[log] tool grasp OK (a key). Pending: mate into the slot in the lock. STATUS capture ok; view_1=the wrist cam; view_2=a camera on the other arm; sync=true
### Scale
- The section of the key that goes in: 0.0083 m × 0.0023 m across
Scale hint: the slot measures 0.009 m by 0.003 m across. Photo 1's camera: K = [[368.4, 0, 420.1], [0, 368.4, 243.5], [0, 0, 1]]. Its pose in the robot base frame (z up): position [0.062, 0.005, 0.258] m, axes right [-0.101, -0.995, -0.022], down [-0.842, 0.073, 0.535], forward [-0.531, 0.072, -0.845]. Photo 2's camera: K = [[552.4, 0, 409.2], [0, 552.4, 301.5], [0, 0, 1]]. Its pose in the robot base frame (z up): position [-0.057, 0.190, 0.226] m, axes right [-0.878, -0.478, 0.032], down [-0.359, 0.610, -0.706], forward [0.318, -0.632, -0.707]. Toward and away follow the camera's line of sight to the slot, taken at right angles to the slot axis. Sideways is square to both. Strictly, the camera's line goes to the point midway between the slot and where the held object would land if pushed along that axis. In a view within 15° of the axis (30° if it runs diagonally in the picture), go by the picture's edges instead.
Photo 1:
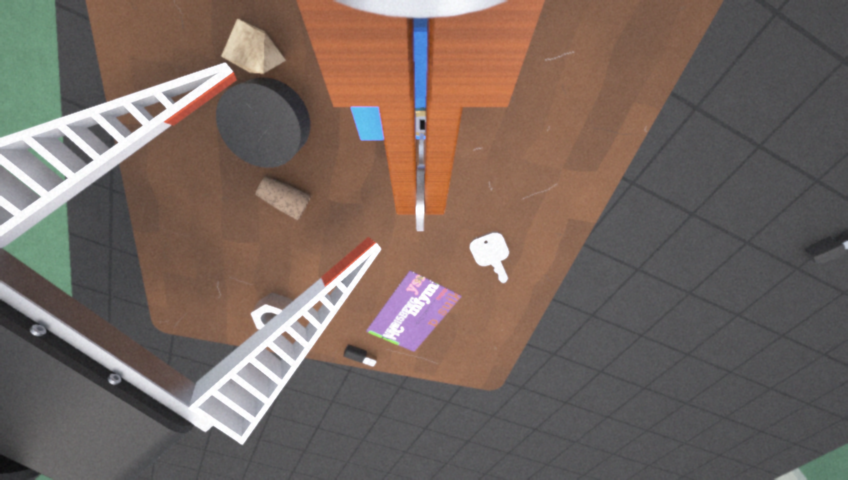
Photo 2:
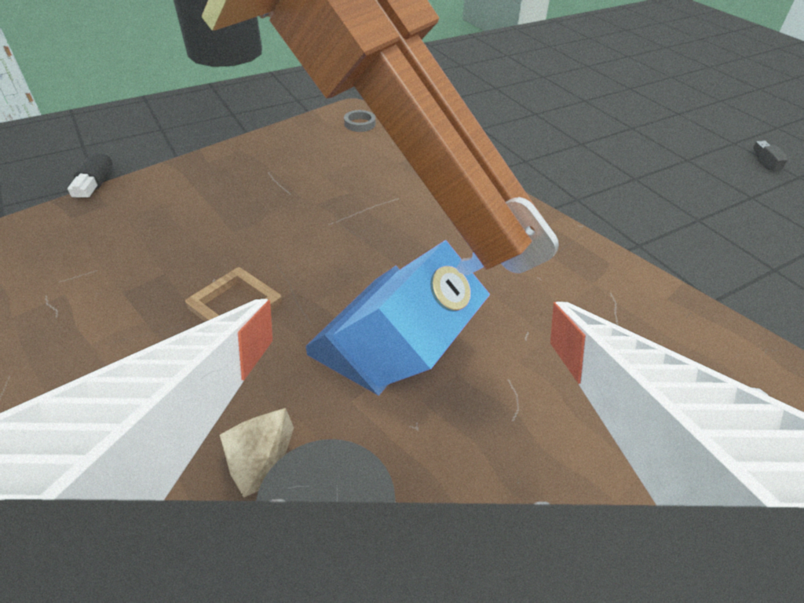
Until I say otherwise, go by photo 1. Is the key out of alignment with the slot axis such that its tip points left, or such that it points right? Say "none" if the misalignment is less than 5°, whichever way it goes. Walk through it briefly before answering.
Tip at [421, 134]
50 mm back along its center line: [420, 222]
If it were straight, that would be at [421, 222]
The difference has a component of 1.6 px left
At about 2.07 px/mm, that's 1.6 / 2.07 = 0.8 mm
Its rear end leans asin(0.8 / 50) = 1° that way, so its tip points right
Answer: none
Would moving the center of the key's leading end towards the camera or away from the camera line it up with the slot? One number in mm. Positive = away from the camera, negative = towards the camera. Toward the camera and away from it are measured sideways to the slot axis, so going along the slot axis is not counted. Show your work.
Photo 1: tip at [421, 134], slot at [422, 124]
Photo 2: tip at [458, 269], slot at [452, 287]
Let g be the gap along the axis, d the offset away from photo 1's camera, and s the offset to the right in photo 1
s ≈ -0.3 mm
In photo 1 it looks 5.0 mm out along the axis: 0.8 g + 0.6 d = 5.0
In photo 2 it looks -6.0 mm across the axis (down is positive): 0.97 d - 0.24 s = -6.0
Solving: g = 10.9 mm, d = -6.3 mm
Answer: 6.3
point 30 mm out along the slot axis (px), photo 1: [422, 172]
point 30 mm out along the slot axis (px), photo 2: [496, 264]
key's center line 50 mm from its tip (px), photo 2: [540, 224]
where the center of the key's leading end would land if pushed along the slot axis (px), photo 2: [444, 277]
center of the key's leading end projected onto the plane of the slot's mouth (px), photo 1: [421, 117]
